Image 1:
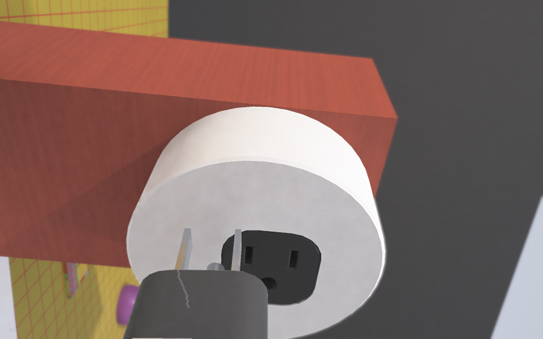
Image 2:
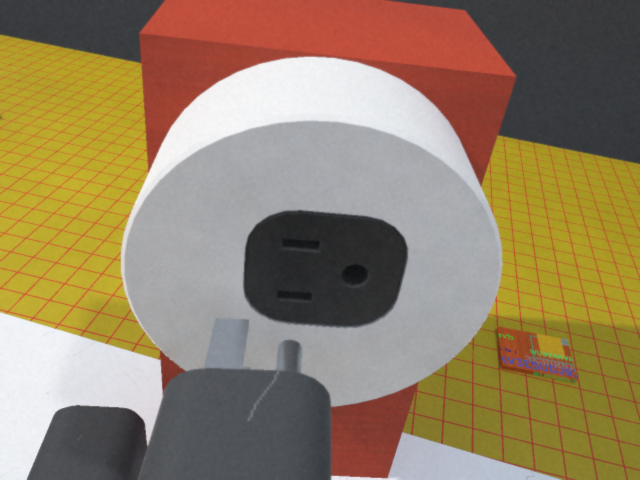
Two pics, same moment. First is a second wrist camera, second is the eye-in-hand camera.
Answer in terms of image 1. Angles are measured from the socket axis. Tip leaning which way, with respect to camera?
Away from the camera.

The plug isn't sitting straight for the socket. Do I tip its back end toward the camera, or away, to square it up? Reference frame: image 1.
Away

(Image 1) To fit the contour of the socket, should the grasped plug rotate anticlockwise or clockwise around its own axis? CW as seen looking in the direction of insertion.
Clockwise

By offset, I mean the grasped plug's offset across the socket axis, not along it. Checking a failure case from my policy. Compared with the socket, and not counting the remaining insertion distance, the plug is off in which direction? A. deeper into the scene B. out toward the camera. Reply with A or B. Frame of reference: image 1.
B

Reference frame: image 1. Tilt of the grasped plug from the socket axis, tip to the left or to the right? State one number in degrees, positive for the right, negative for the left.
-2

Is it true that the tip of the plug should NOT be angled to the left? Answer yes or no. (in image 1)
yes

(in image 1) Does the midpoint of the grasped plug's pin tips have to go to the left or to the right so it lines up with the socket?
Right

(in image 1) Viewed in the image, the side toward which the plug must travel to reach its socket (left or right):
Right
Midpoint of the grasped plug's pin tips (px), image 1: (214, 251)
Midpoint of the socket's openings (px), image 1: (269, 270)
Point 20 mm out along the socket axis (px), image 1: (266, 331)
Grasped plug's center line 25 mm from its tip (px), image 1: (202, 334)
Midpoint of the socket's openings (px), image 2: (324, 273)
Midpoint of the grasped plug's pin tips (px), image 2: (260, 345)
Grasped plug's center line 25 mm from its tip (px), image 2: (245, 456)
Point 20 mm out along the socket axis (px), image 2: (326, 353)
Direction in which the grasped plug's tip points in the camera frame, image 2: [0.00, -0.55, 0.84]
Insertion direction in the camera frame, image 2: [-0.03, -0.58, 0.81]
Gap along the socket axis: 5 mm
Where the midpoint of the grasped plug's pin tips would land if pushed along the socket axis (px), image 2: (262, 326)
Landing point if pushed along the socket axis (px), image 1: (217, 238)
